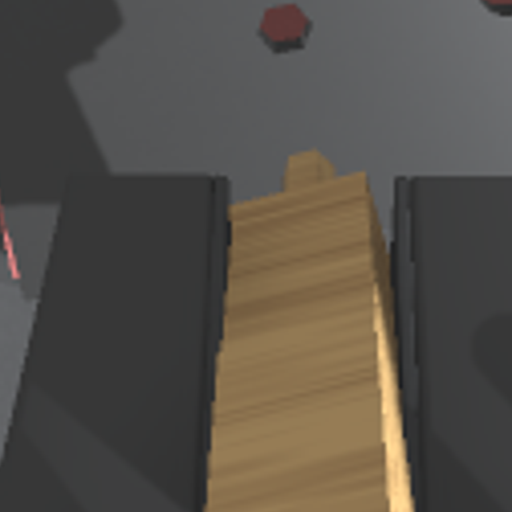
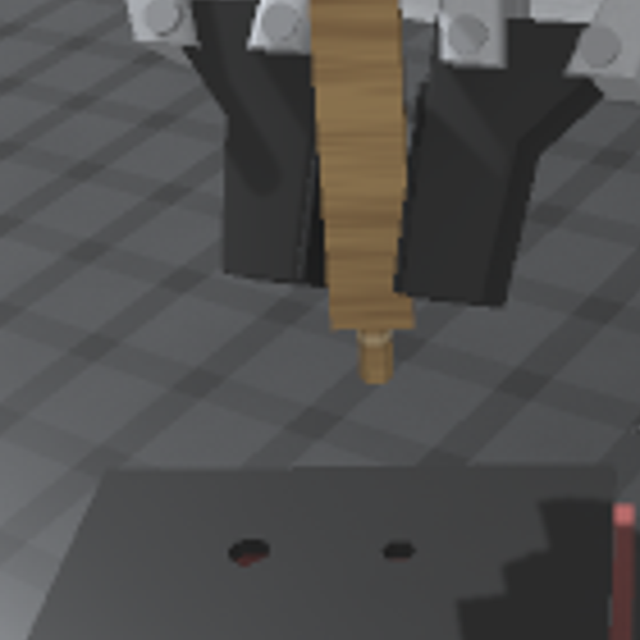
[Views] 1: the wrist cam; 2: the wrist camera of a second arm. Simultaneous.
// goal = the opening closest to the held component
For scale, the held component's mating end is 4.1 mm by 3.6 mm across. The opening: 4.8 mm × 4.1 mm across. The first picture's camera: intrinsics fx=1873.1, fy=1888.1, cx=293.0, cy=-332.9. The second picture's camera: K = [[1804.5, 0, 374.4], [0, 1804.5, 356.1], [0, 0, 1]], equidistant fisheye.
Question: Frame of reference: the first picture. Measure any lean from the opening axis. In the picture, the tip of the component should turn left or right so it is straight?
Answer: left

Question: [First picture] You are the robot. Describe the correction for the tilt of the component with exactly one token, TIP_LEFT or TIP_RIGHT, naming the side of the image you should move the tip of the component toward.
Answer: TIP_LEFT

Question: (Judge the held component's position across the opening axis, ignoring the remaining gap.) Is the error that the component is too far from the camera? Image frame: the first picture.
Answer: Yes

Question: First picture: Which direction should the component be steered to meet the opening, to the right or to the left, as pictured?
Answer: It should be steered to the left.

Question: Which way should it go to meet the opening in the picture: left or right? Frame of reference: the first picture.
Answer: Left

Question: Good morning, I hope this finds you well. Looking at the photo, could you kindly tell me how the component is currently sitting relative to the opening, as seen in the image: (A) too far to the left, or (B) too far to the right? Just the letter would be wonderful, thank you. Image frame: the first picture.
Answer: B
